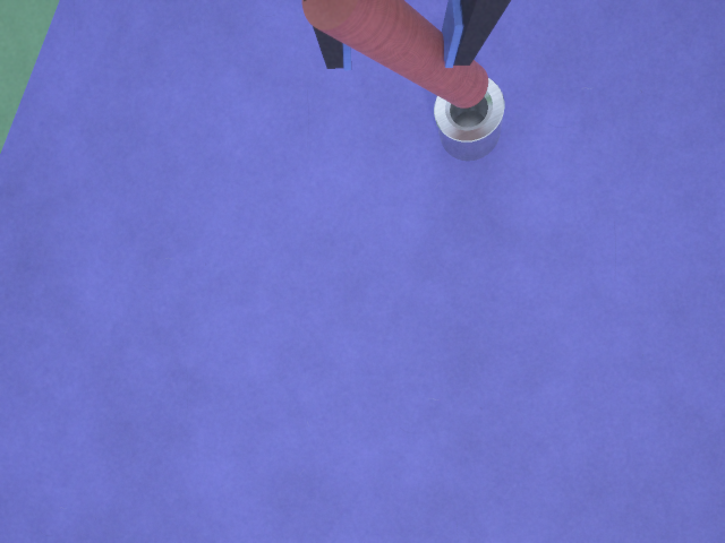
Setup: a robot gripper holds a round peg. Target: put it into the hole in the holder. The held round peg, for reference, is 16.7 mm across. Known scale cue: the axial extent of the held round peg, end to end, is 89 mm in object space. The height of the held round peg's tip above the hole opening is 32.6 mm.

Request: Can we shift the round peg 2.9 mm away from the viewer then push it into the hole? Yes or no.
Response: No. Swing the round peg's tail end 19° to the right and 5° away from the viewer, pivoting on its leading end. Then make that move, and guide it straight in.
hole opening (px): (468, 107)
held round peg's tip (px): (467, 85)
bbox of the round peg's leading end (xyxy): [446, 62, 488, 108]
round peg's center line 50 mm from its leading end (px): (408, 44)
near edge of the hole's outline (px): (469, 126)
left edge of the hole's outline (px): (449, 109)
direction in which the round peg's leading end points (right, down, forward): [0.53, -0.08, 0.84]
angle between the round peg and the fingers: 38°
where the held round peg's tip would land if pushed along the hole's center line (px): (468, 113)
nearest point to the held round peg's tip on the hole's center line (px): (467, 78)
